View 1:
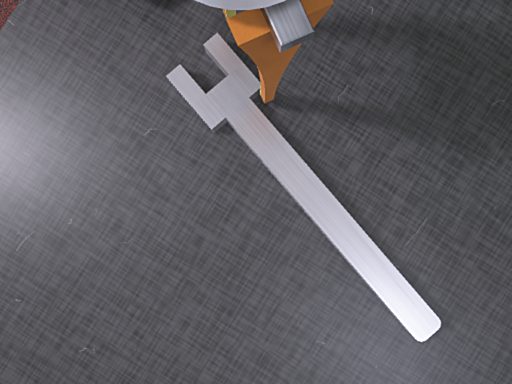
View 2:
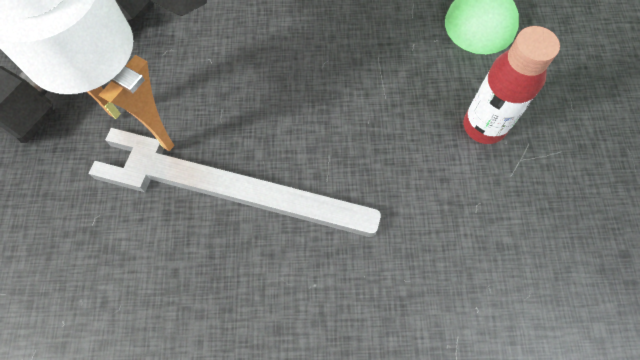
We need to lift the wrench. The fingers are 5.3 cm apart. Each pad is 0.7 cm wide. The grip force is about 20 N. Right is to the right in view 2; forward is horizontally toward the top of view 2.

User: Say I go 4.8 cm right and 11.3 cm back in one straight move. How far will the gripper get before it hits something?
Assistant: About 0.9 cm
